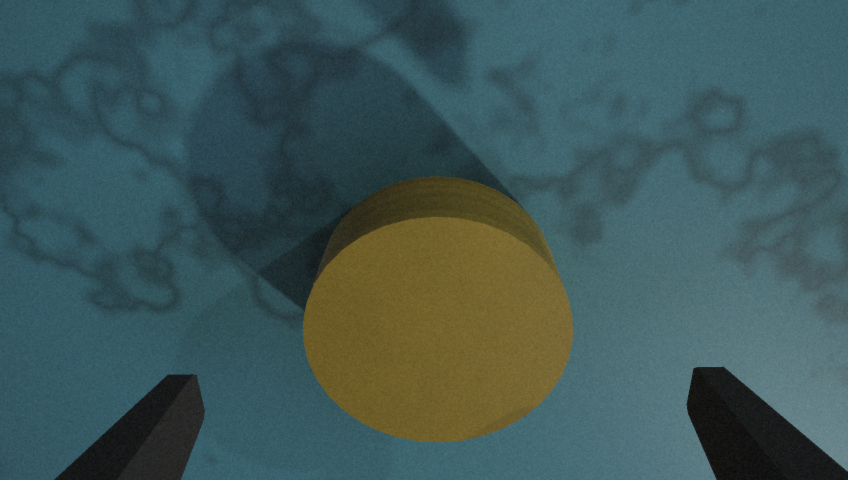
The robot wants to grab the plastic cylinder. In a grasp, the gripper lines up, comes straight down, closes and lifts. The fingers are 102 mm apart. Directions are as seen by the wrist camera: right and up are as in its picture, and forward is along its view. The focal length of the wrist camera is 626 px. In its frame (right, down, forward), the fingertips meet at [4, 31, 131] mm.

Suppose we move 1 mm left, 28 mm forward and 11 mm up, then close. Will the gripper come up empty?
No.
